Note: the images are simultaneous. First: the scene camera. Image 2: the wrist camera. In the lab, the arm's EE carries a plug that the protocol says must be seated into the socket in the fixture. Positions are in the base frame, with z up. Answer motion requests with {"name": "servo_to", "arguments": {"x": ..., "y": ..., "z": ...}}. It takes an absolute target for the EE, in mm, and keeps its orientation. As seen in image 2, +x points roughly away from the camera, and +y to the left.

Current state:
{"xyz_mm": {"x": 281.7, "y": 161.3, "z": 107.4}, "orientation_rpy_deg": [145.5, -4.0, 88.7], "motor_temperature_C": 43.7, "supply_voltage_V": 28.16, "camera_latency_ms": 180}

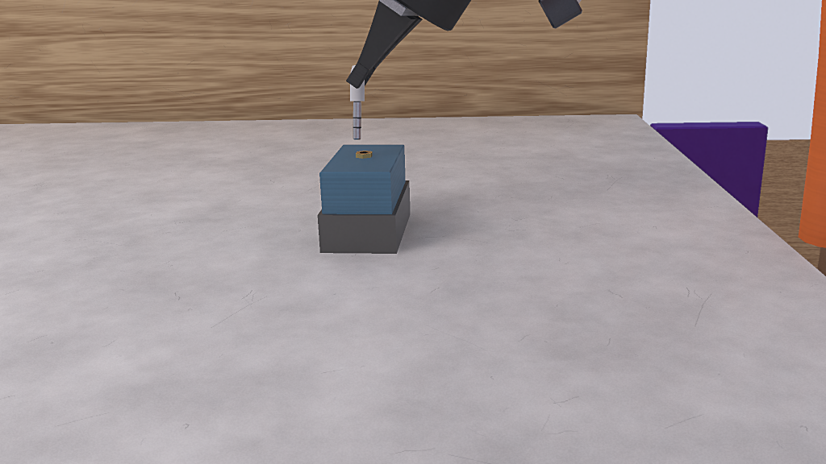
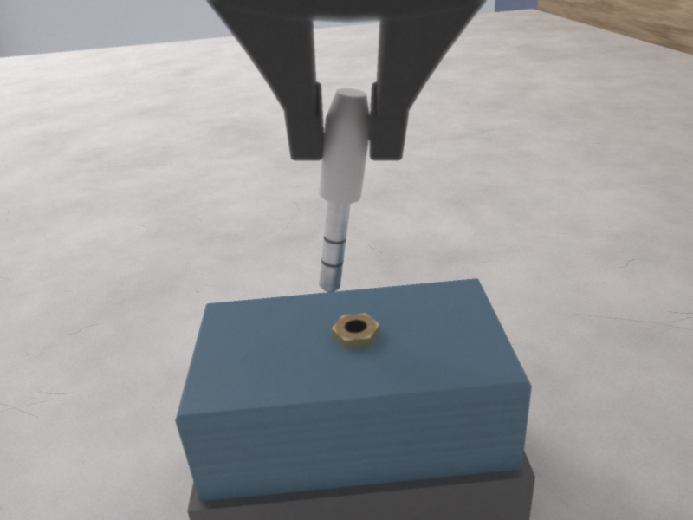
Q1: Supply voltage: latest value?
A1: 28.16 V
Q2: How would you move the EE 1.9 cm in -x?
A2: {"name": "servo_to", "arguments": {"x": 262.7, "y": 161.3, "z": 107.4}}
